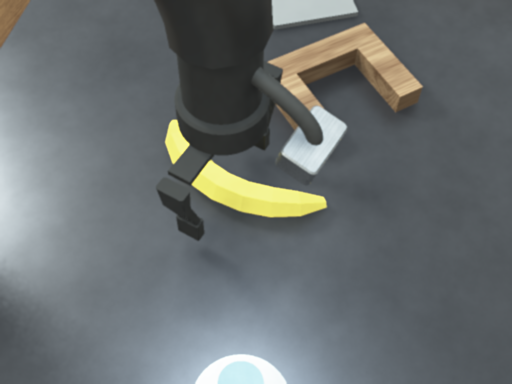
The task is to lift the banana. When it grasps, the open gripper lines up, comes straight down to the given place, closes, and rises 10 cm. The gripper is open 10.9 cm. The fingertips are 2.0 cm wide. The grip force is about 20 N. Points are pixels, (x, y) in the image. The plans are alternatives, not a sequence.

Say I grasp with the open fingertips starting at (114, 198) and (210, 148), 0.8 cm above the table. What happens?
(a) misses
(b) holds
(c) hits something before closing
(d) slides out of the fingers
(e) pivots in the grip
b

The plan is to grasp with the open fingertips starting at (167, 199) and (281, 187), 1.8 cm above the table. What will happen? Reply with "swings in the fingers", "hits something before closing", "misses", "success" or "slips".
hits something before closing

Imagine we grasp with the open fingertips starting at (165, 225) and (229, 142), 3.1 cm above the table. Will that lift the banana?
No.

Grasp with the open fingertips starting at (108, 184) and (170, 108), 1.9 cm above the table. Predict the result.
The fingers miss it, and close on air.

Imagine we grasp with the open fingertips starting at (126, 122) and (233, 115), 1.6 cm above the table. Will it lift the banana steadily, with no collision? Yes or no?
No
